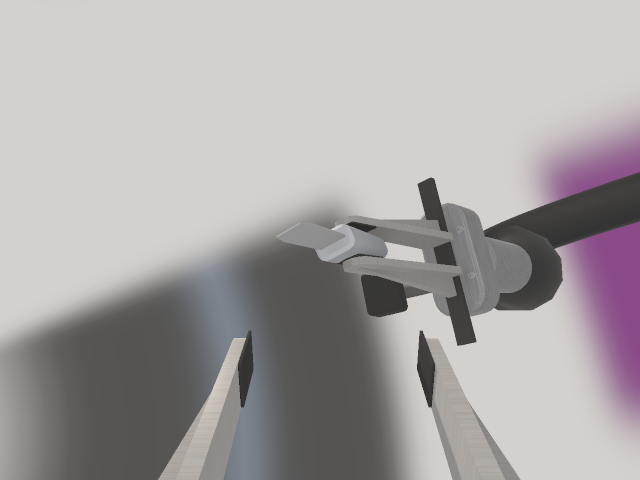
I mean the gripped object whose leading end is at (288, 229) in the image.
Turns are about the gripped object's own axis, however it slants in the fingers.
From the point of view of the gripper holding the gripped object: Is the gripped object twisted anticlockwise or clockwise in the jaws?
Clockwise
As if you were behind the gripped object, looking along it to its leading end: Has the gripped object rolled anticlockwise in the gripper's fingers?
No
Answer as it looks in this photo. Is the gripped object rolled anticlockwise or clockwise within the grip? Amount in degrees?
12° anticlockwise
